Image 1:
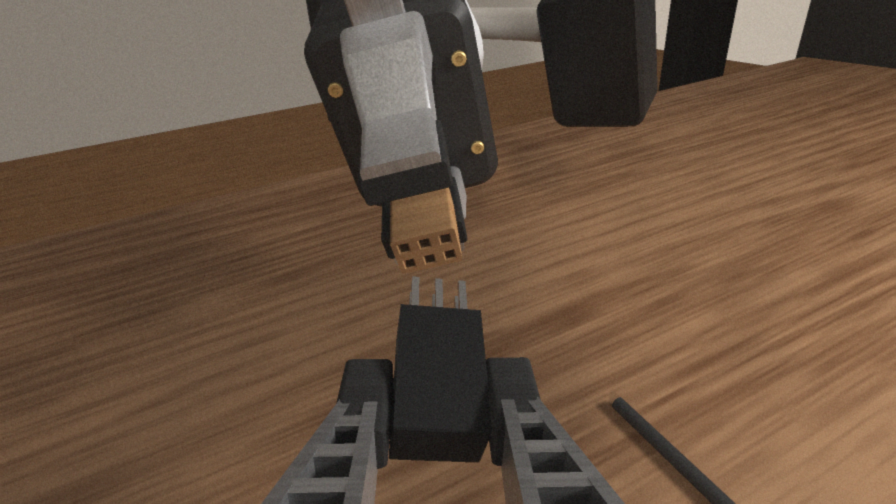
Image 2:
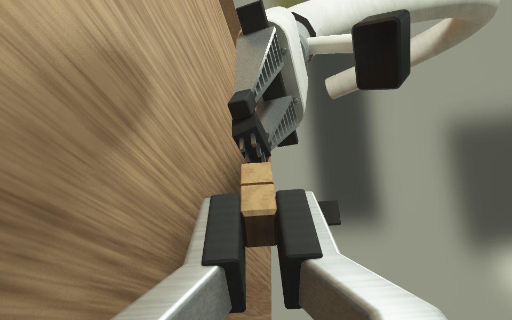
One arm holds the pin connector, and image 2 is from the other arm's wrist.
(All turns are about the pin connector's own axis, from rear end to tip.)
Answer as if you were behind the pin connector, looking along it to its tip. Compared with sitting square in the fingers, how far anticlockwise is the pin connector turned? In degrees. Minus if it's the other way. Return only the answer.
-7

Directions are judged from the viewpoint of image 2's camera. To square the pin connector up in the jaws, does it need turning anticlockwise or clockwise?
clockwise
